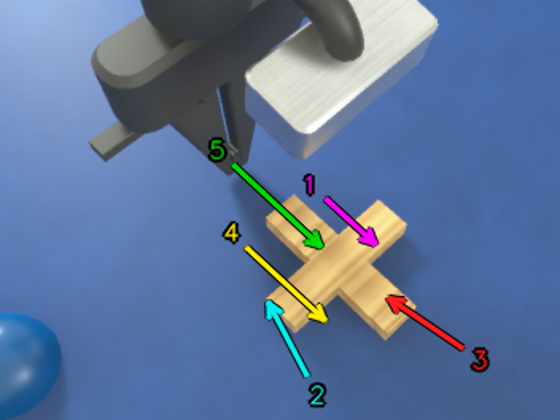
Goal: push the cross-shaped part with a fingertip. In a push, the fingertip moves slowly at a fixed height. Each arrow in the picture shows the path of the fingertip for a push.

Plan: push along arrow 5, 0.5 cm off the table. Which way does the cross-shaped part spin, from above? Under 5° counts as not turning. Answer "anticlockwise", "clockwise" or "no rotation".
no rotation
